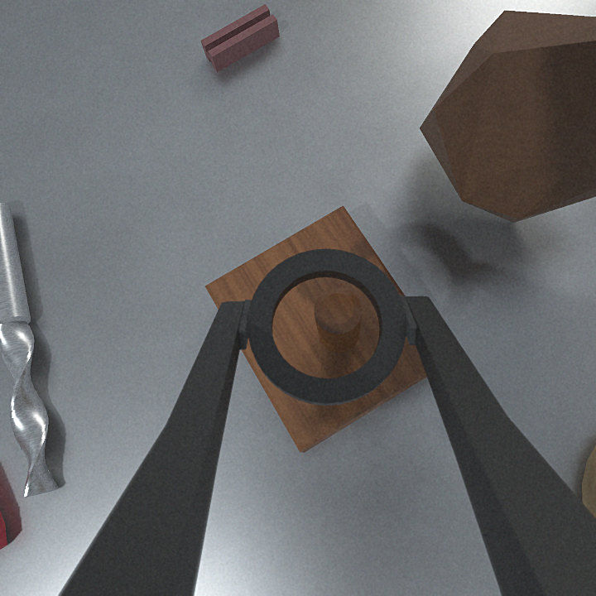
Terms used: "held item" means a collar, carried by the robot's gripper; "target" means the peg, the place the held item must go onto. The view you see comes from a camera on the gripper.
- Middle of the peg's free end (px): x=337, y=308
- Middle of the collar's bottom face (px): x=325, y=328
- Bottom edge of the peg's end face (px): x=338, y=323
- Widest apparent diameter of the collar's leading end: 153 px
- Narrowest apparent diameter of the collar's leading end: 148 px
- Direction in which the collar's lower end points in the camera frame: [0.01, 0.28, 0.96]
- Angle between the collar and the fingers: 40°
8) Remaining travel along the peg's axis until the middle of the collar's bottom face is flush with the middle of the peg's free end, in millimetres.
Unclear when looking along the axis: roughly 1 to 15 mm. A side view would help.
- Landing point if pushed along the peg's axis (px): x=327, y=337
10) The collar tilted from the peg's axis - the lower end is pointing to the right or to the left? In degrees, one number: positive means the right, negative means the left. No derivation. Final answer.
-4
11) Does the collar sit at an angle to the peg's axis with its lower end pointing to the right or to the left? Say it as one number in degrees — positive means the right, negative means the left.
-4
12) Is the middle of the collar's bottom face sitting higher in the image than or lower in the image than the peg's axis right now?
Lower
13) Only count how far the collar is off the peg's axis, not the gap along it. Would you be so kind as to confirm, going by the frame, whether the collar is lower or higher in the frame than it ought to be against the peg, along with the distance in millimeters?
Lower, 6.6 mm
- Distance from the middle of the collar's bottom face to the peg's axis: 7.1 mm
